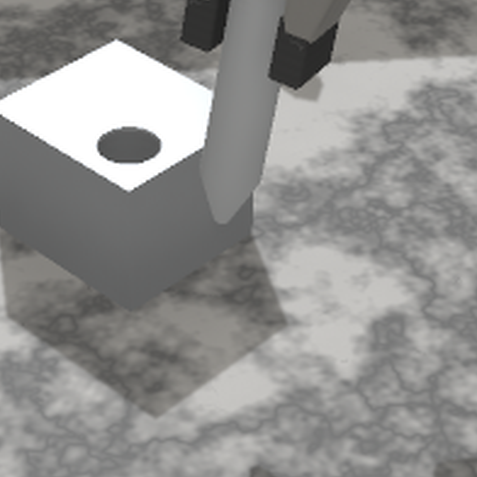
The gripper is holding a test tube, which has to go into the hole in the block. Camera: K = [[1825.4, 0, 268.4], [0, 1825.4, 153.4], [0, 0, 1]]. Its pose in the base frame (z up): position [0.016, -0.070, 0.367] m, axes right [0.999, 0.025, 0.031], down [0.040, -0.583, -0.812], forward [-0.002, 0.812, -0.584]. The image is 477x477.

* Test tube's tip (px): [221, 219]
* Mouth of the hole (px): [129, 145]
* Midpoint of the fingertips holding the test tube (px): [255, 51]
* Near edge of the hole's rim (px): [128, 163]
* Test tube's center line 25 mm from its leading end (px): [237, 137]
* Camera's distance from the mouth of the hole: 49.3 cm
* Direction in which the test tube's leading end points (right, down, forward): [-0.17, 0.83, 0.53]
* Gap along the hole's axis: 3 mm
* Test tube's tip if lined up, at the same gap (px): [128, 137]
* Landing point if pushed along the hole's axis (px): [221, 227]
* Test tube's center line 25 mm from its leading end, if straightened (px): [223, 138]
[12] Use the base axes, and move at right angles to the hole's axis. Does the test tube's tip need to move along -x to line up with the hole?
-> Yes
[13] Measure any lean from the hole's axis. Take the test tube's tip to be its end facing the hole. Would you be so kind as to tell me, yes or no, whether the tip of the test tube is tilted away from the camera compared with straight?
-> No
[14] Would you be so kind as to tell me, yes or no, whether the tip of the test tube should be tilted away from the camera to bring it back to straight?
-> Yes
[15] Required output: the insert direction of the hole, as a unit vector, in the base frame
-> [0.00, 0.00, -1.00]
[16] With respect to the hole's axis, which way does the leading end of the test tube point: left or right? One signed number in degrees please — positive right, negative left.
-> -8
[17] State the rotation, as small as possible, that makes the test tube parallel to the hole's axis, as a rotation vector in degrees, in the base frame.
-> [3, -8, 0]
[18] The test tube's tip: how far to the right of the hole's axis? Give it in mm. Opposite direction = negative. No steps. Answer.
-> 24
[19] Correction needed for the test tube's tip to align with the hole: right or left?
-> Left
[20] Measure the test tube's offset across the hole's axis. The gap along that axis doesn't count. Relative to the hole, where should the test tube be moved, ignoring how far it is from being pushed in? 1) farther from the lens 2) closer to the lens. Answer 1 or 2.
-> 1
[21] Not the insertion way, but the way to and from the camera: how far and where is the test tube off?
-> 36 mm too close to the camera
